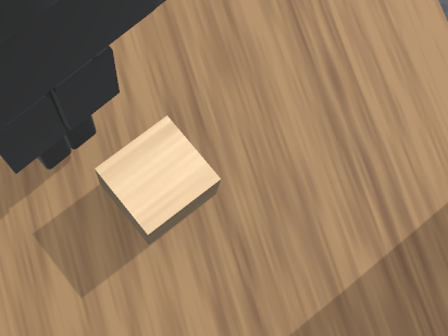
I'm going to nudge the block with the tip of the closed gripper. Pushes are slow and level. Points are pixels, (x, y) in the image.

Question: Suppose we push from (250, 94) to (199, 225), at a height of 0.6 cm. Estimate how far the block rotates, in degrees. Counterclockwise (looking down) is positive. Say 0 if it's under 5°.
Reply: -42

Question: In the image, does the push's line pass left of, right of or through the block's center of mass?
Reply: Right of it

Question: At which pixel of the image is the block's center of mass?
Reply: (158, 181)

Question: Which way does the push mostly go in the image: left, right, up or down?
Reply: down
